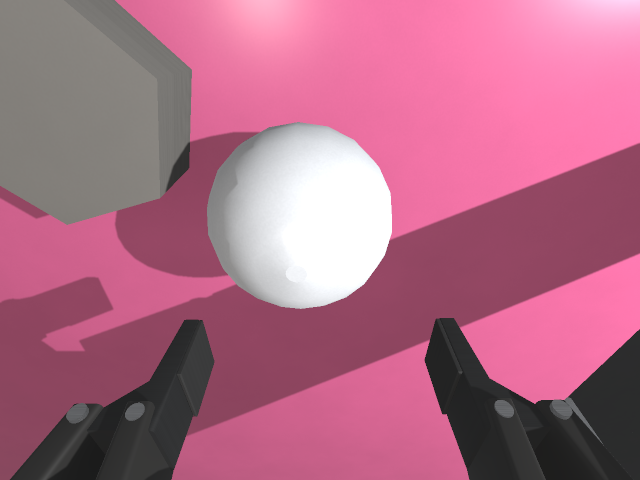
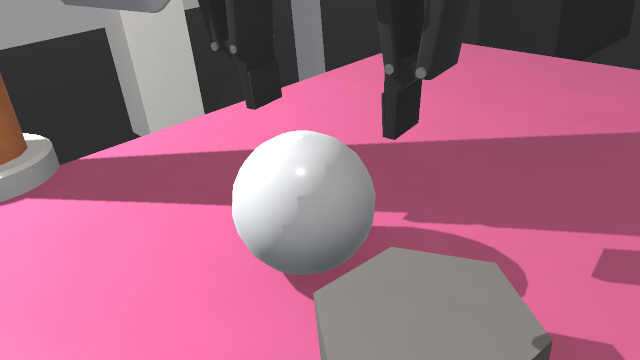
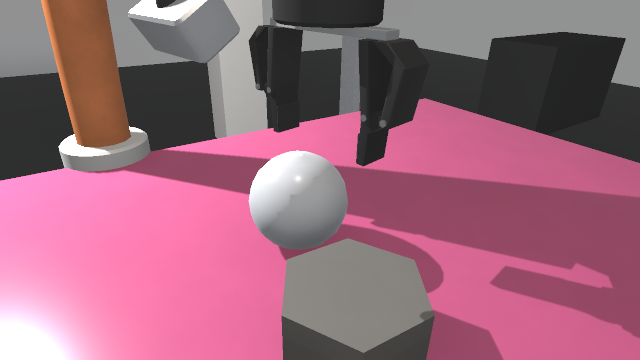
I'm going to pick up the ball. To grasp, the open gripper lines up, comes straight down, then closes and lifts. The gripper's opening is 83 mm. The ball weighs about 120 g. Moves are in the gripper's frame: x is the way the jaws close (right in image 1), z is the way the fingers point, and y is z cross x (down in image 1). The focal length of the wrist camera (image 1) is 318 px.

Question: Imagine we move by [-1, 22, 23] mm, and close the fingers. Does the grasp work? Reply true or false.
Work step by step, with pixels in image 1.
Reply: Open fingertips: [230, 334] and [405, 332]
Their height above the table: 48 mm
Way in: clear.
Between the pads: nothing. They close 10 mm to the side of it.
Answer: false
